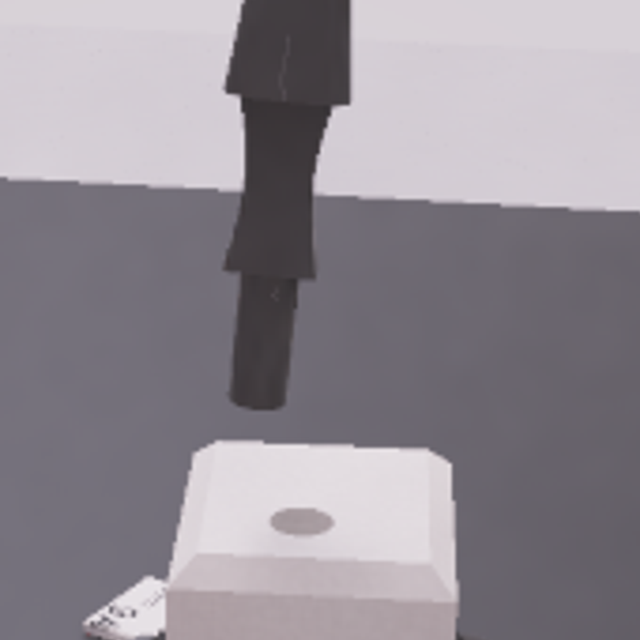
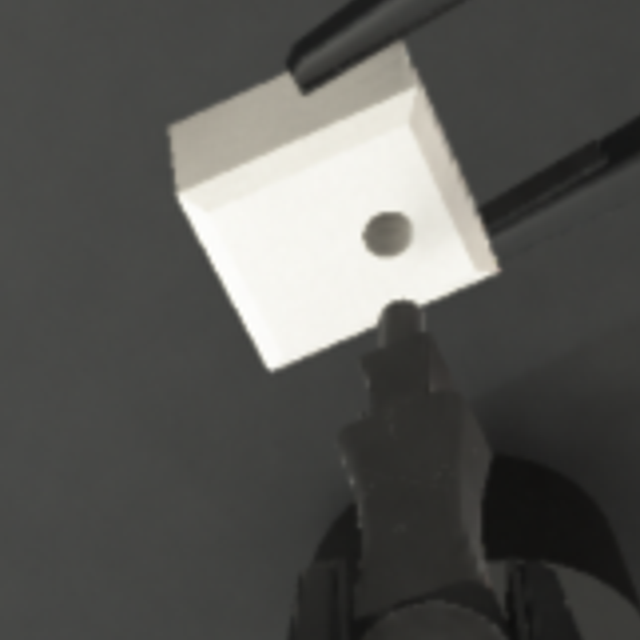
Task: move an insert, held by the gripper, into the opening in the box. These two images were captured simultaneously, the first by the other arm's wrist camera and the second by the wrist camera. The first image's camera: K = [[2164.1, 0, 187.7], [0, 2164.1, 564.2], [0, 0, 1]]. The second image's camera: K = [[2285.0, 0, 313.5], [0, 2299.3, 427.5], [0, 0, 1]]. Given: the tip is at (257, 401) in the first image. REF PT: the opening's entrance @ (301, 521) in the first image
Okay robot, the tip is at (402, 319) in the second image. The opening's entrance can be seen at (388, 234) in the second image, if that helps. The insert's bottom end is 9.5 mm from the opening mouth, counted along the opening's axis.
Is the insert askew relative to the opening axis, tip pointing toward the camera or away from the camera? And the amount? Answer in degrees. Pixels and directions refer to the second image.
3° away
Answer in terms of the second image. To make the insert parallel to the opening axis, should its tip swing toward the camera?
Yes
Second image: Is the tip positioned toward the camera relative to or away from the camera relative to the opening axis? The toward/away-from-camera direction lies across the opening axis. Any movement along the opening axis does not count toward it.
Away
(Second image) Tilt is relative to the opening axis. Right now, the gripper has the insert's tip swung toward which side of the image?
Right
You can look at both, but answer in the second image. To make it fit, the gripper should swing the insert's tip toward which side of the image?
Left
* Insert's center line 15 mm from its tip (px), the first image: (276, 213)
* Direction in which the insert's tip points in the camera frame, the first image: [-0.08, 0.92, 0.39]
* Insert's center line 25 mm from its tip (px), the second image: (413, 452)
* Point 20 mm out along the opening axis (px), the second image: (417, 335)
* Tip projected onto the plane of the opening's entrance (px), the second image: (388, 272)
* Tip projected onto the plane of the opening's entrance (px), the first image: (254, 511)
